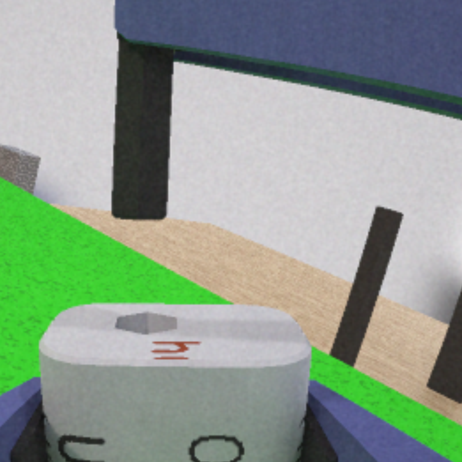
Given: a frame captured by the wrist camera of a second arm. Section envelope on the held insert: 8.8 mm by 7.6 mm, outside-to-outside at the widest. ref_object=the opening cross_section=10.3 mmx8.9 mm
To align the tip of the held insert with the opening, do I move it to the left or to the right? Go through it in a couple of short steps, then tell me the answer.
Tip at (139,218), opening at (146,322)
Gap along the axis ≈ 15.2 mm
Pushed straight in, it lands at (139,320)
Its miss has a component of 6.5 px to the left
Scale that way ≈ 6.79 px/mm
Offset = 6.5 / 6.79 = 1.0 mm
So: Right

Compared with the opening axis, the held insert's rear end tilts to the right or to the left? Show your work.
Tip at (139,218)
20 mm back along its center line: (145,78)
If it were straight, that would be at (140,77)
The difference has a component of 4.9 px to the right
At about 7.13 px/mm, that's 4.9 / 7.13 = 0.7 mm
Its rear end leans asin(0.7 / 20) = 2° that way, so its tip points to the left
So: Right

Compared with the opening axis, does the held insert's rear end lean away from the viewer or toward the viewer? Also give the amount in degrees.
Away, 5°

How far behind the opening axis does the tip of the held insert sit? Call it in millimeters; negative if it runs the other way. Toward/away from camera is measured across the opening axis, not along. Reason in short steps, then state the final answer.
Tip at (139,218), opening at (146,322)
Gap along the axis ≈ 15.2 mm
Pushed straight in, it lands at (139,320)
Its miss has a component of 2.1 px away from the viewer
Scale that way ≈ 2.2 px/mm
Offset = 2.1 / 2.2 = 1.0 mm
So: 1.0
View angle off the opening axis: 71°
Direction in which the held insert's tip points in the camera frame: [-0.04, 0.99, 0.13]
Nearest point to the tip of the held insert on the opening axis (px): (146,219)
